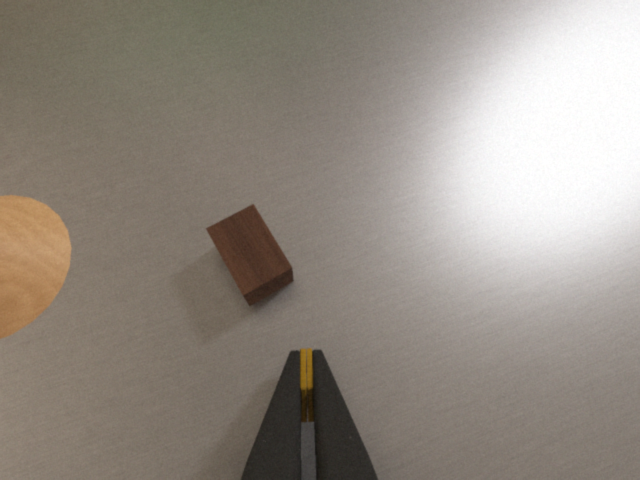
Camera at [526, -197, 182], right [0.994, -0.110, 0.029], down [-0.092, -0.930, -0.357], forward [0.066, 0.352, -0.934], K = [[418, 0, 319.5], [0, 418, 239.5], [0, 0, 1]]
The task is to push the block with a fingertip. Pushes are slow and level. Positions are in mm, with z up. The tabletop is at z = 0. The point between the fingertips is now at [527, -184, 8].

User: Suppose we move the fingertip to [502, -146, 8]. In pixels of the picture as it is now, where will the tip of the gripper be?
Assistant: [240, 278]

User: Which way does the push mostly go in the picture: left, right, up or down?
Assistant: up

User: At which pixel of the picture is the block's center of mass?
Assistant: [251, 255]

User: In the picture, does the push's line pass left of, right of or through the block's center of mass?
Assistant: Left of it

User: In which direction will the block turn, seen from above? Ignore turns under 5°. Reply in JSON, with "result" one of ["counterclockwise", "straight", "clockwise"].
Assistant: {"result": "clockwise"}
